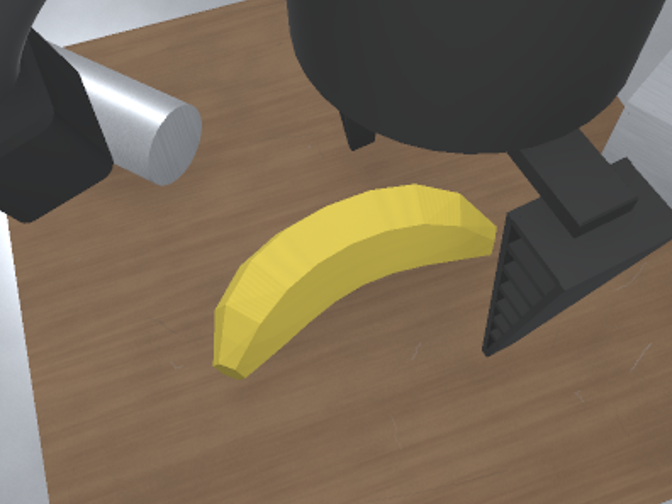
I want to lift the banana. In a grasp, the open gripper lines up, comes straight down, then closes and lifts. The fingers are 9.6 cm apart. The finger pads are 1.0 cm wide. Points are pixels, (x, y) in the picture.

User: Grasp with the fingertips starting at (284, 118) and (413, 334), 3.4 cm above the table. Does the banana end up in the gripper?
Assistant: No
